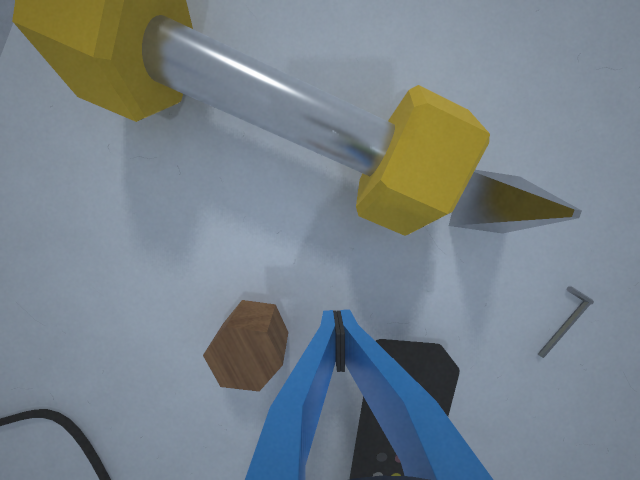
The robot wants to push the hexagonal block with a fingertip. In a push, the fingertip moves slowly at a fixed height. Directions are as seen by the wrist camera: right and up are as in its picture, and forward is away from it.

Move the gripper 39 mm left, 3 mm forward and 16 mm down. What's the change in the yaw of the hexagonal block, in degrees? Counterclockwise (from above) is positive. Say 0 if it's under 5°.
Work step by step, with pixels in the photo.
The push goes from [336, 327] to [268, 353].
In the photo, it goes mostly left.
The center of mass is at [250, 342].
The push's line passes below the center of mass.
Pushing left, below the center of mass, turns it clockwise.
Answer: -21
